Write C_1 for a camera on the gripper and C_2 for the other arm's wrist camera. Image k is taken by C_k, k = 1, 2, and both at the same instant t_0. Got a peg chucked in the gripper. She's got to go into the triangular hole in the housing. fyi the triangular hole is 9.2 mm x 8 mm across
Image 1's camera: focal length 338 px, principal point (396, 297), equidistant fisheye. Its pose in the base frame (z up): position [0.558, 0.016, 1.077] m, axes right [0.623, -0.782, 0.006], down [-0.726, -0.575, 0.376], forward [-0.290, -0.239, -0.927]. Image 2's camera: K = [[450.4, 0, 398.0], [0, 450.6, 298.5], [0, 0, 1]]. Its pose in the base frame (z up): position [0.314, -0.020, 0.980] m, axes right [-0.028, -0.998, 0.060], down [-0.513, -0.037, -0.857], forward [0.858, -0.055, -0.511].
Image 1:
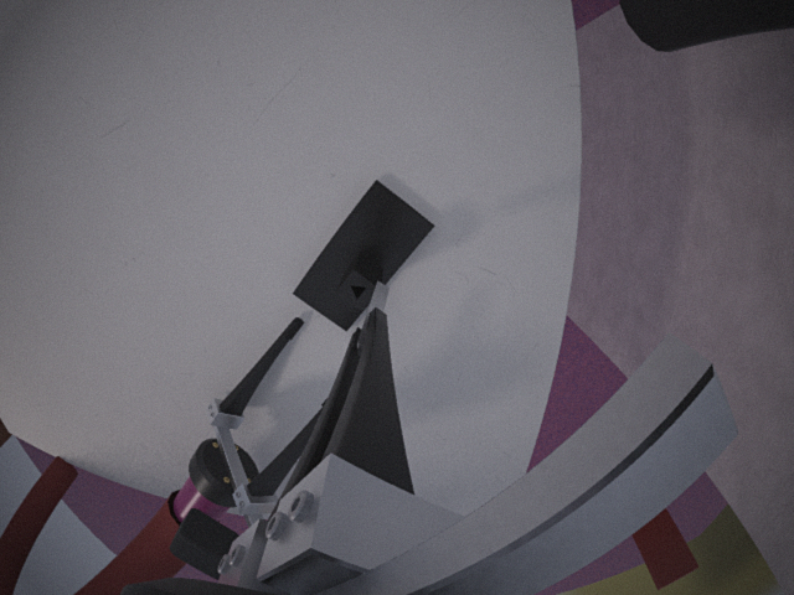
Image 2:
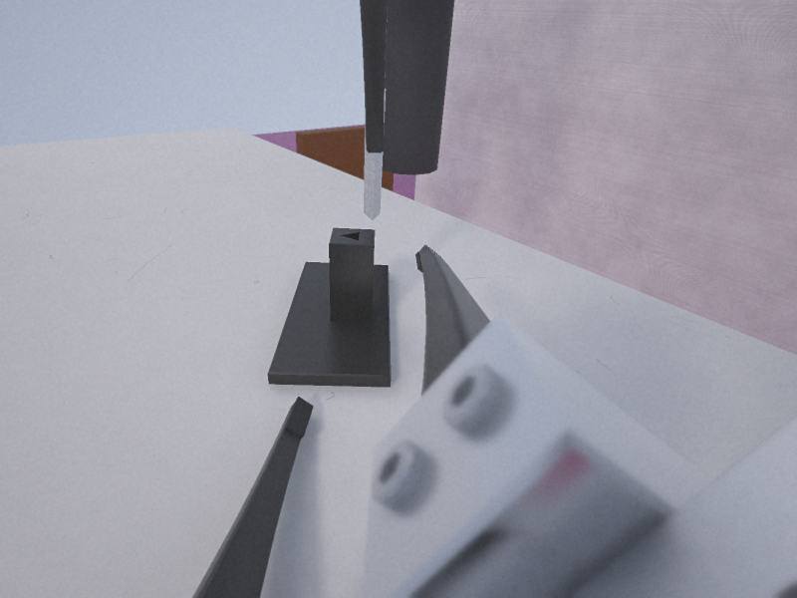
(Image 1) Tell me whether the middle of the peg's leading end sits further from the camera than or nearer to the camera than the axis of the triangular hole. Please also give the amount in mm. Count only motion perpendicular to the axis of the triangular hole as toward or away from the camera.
nearer, 7 mm

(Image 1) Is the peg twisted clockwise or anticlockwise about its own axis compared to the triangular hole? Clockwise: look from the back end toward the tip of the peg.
clockwise

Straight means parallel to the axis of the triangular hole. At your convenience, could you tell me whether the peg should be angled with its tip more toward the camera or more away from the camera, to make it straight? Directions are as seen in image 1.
Away

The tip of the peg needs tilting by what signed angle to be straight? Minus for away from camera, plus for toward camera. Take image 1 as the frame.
-9°

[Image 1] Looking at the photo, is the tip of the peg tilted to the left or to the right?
To the right.

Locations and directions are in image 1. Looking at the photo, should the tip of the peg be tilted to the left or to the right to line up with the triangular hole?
To the left.
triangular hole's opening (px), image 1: (358, 290)
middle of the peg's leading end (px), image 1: (381, 287)
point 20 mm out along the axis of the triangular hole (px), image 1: (354, 305)
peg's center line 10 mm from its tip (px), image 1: (378, 296)
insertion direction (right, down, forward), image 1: [-0.01, -0.38, 0.93]
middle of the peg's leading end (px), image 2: (372, 216)
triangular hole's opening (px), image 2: (352, 236)
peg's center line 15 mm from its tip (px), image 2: (373, 185)
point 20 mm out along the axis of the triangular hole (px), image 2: (353, 189)
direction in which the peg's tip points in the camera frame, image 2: [-0.07, 0.75, 0.66]
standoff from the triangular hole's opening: 5 mm
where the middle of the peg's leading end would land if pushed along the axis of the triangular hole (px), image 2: (371, 226)
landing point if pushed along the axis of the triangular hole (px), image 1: (382, 283)

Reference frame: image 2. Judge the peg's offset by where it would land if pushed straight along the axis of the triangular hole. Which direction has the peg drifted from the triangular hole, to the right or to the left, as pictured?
It has drifted to the right.
